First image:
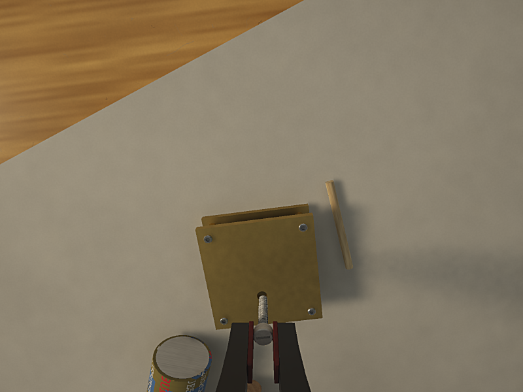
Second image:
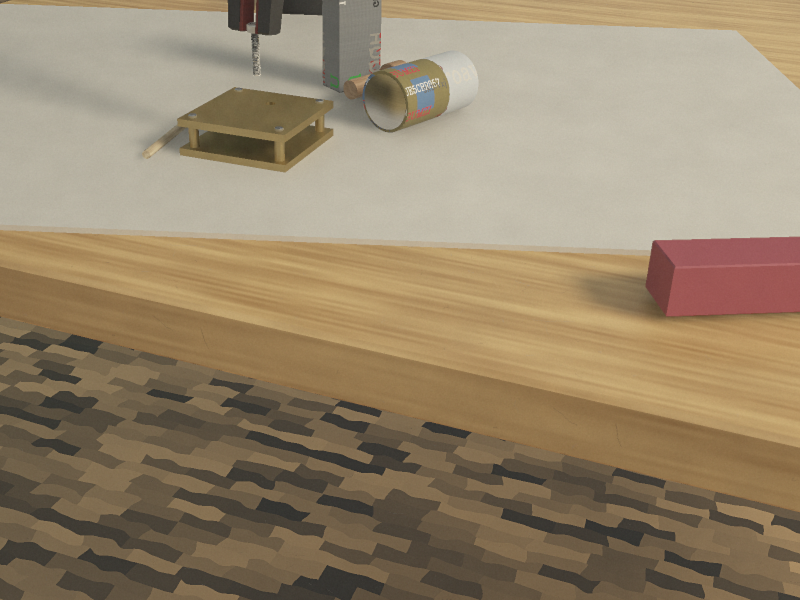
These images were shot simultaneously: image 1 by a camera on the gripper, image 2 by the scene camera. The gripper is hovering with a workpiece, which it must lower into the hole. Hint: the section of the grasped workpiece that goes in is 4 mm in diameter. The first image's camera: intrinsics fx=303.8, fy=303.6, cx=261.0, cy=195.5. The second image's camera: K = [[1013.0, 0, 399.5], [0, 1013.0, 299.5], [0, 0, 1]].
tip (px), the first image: (263, 299)
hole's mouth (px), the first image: (262, 295)
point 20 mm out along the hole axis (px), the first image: (261, 321)
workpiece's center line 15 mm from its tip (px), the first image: (263, 320)
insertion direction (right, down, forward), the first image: [0.01, -0.27, 0.96]
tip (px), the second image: (257, 74)
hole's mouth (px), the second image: (270, 103)
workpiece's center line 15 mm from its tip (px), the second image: (255, 44)
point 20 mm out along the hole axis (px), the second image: (269, 65)
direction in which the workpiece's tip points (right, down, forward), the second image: [-0.02, 0.87, 0.49]
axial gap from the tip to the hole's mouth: 17.4 mm
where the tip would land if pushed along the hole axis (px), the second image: (258, 108)
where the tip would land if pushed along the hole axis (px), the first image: (263, 278)
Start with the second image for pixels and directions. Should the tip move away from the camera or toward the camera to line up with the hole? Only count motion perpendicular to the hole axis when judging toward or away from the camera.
away
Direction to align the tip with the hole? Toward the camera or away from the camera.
away
